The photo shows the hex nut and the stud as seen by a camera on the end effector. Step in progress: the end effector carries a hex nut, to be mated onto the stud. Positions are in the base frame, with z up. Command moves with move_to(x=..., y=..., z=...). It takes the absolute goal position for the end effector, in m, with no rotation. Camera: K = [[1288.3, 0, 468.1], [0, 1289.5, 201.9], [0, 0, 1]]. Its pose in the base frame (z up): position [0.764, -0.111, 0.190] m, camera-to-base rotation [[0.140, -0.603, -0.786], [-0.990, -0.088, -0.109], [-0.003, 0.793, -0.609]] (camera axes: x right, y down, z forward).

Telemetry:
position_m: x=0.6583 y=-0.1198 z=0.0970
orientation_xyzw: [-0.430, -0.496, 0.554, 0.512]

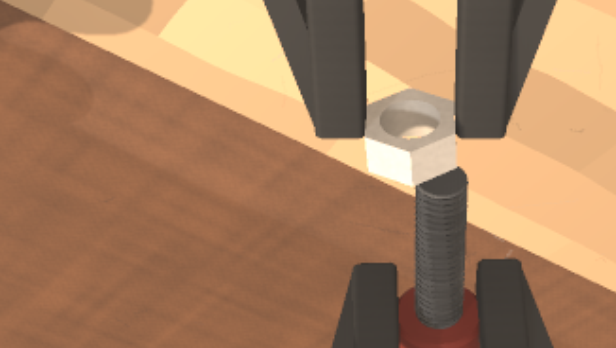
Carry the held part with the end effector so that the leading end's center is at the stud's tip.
move_to(x=0.6567, y=-0.1233, z=0.0986)
